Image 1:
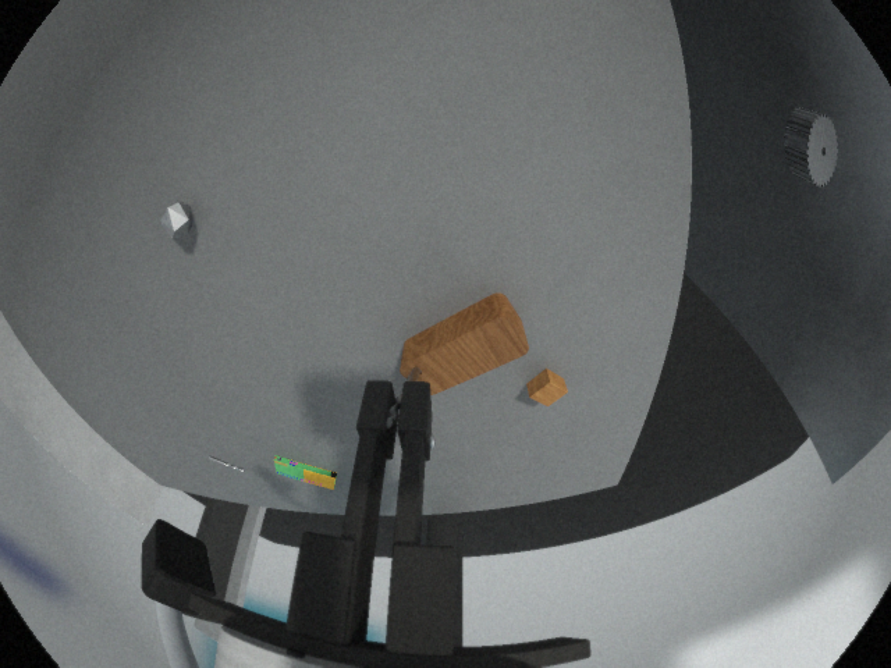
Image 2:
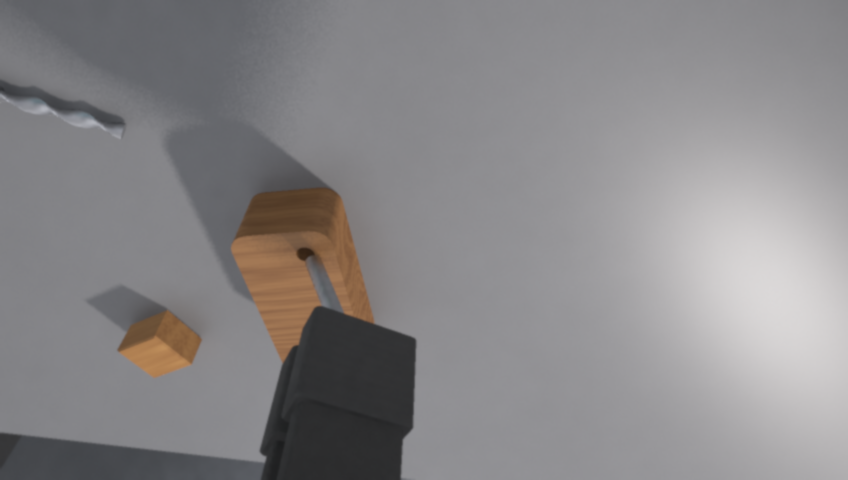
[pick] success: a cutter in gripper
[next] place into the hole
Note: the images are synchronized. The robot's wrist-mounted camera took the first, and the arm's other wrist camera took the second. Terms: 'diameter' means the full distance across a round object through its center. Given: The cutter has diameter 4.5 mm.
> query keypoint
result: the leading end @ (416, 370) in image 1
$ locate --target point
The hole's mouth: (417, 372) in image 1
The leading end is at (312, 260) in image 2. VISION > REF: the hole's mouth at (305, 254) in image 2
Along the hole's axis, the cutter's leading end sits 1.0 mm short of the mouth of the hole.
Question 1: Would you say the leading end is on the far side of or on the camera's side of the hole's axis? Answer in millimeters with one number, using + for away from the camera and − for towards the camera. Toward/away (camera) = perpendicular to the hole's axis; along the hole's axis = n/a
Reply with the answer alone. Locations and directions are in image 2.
0

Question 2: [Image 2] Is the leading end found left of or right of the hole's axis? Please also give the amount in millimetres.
right, 2 mm

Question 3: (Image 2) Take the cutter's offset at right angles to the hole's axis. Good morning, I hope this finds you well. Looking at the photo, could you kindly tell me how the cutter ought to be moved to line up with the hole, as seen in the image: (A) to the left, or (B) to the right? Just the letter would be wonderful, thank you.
A

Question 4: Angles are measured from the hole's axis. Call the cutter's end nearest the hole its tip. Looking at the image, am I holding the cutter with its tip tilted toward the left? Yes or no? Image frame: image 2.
Yes

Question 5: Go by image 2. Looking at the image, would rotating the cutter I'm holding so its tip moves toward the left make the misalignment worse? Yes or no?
Yes
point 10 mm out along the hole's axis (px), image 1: (415, 386)
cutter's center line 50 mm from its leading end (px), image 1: (391, 417)
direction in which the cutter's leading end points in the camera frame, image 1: [0.10, -0.24, 0.97]
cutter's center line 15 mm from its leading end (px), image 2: (329, 301)
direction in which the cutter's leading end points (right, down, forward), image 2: [-0.42, -0.68, 0.61]
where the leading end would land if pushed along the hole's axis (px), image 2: (313, 257)
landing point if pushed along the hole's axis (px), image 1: (416, 369)
